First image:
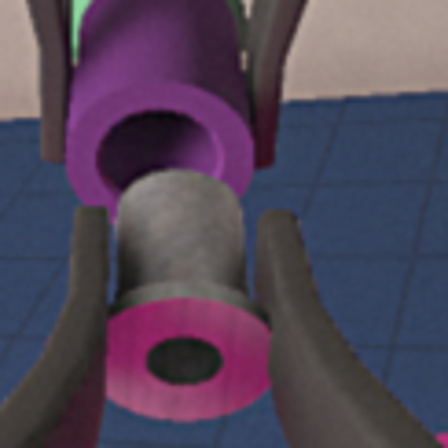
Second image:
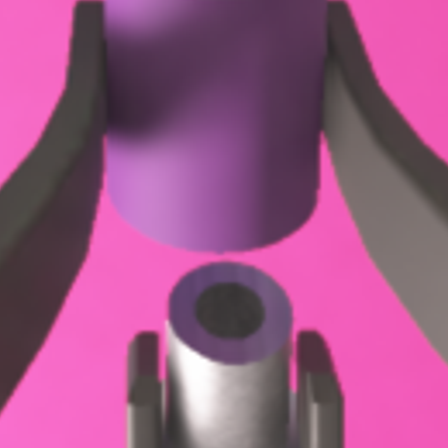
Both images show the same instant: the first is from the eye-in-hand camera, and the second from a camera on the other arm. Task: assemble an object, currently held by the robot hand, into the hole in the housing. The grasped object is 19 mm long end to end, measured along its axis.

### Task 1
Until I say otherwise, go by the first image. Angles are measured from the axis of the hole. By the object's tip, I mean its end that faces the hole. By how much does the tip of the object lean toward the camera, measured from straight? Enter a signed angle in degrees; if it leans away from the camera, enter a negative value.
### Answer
7°
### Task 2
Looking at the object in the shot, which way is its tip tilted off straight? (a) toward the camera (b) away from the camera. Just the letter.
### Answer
a
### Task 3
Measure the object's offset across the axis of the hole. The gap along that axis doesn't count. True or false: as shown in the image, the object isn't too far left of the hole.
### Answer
True
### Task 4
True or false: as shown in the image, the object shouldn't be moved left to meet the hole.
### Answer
False
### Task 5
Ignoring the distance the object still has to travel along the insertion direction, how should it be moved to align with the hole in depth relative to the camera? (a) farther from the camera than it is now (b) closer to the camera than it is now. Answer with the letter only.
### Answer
a
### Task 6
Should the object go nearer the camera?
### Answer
No
